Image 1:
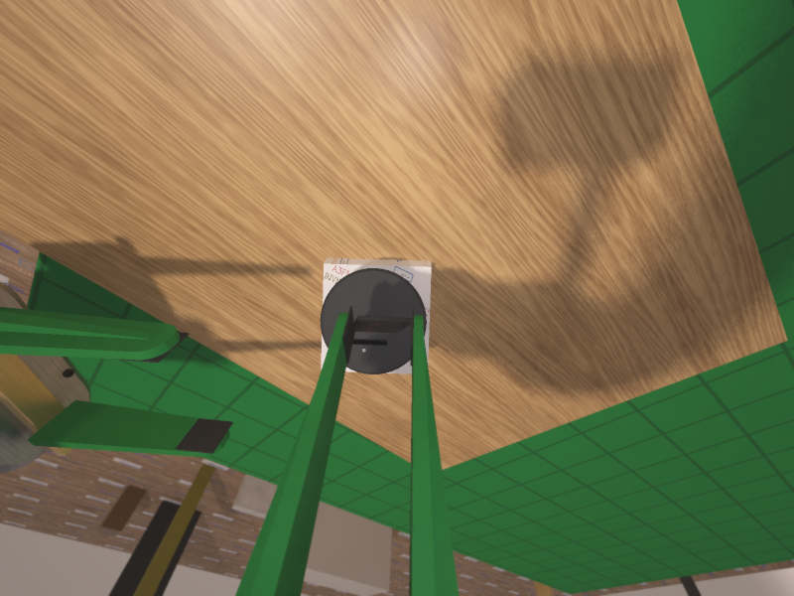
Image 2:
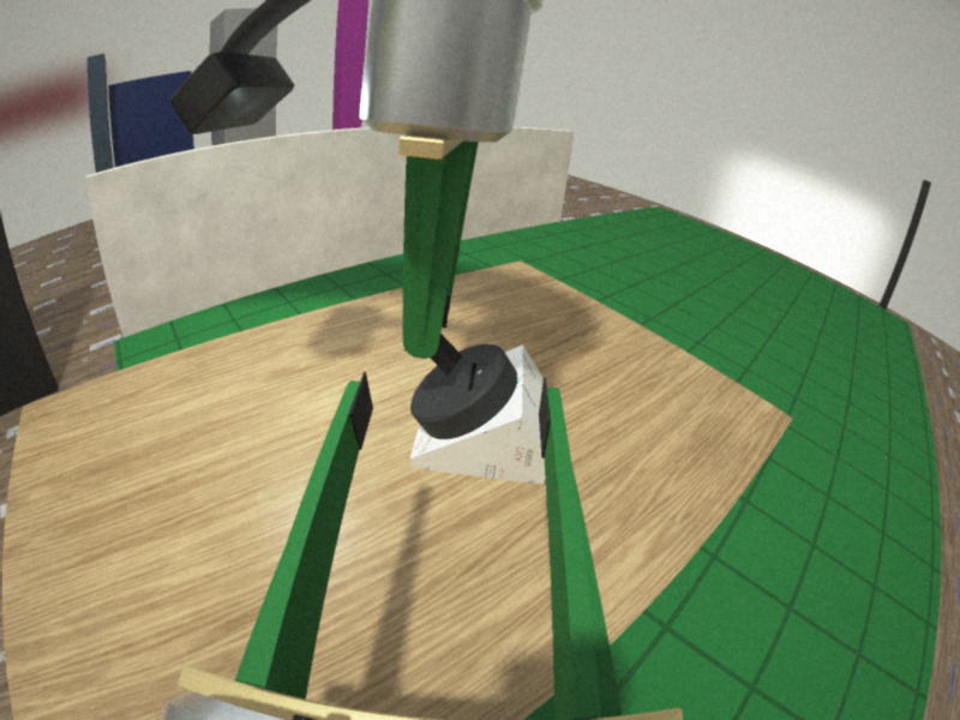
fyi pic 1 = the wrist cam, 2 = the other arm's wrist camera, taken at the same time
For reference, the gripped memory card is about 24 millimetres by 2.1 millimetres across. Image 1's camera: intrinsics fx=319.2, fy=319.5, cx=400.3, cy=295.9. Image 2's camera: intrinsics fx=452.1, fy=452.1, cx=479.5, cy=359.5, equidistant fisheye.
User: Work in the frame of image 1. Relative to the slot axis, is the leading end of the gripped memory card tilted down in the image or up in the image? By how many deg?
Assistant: 15.7 deg down
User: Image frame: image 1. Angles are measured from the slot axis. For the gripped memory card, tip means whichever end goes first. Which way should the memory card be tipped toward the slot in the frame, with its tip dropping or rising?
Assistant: rising
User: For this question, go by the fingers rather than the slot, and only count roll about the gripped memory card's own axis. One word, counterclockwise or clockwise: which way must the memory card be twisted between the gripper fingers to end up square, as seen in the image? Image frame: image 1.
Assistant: clockwise
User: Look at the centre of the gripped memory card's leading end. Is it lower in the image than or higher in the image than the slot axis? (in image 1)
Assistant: higher
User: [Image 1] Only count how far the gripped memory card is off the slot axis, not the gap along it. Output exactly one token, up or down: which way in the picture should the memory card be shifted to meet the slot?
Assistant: down
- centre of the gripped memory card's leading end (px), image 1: (374, 330)
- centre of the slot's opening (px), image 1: (364, 341)
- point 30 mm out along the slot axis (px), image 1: (355, 352)
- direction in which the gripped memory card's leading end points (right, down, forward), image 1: [-0.24, 0.25, 0.94]
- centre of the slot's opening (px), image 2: (472, 375)
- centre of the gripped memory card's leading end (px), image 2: (455, 365)
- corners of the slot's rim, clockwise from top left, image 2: (472, 362), (476, 361), (472, 389), (467, 391)
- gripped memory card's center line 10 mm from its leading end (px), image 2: (441, 351)
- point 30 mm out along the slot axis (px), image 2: (439, 329)
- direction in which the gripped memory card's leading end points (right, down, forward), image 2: [0.68, 0.72, 0.11]
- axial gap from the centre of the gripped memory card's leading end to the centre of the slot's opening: 6.1 mm
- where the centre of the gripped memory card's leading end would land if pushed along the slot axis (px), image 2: (461, 374)
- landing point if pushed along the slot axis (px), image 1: (375, 328)
